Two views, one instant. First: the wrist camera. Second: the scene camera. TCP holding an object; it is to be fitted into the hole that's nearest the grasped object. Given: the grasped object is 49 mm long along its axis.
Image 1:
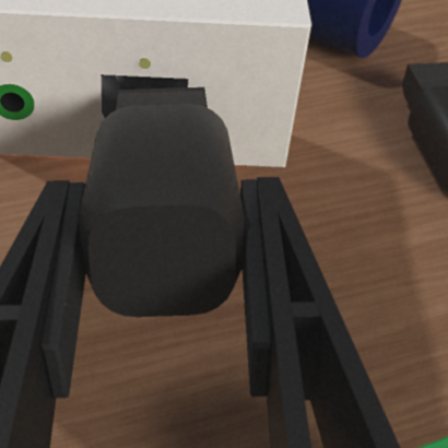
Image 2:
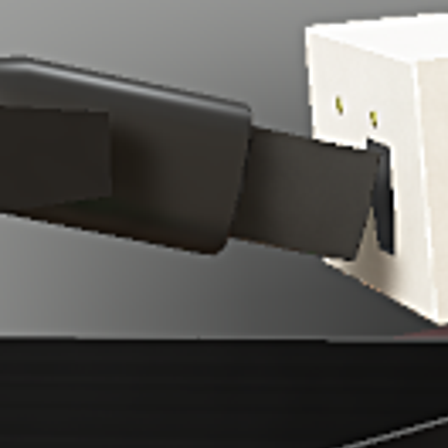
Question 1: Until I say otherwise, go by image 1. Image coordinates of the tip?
(163, 124)

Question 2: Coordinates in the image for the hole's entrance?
(144, 108)

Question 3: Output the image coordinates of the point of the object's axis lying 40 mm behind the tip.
(162, 228)

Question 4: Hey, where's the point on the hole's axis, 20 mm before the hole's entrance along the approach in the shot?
(138, 182)

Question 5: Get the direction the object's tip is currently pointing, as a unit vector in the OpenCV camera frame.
[-0.01, -0.47, 0.89]

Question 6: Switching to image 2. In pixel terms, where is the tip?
(357, 206)

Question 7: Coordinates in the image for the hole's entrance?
(382, 197)

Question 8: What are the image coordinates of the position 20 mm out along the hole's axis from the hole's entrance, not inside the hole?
(217, 214)

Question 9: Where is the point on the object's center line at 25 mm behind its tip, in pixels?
(155, 164)

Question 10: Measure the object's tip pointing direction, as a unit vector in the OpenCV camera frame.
[0.93, 0.21, 0.28]

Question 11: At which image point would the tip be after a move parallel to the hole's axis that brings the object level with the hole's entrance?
(388, 203)

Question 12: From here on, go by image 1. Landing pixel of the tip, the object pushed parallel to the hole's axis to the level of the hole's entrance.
(163, 111)

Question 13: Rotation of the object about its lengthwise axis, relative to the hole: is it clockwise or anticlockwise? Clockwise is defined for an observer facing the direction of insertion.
Anticlockwise

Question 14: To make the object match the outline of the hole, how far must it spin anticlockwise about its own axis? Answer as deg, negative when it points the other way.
-4.4

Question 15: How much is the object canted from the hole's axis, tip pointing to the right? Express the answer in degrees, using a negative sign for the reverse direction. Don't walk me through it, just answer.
-0.5

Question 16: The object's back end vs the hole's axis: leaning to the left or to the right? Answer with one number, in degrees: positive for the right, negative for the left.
0.5

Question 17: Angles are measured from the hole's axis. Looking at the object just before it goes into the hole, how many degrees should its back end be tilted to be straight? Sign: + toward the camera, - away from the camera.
-17.7°

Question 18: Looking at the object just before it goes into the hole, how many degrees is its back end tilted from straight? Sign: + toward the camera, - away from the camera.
+17.7°

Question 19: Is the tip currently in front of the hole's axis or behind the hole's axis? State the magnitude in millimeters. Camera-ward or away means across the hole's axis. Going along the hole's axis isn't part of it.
0 mm
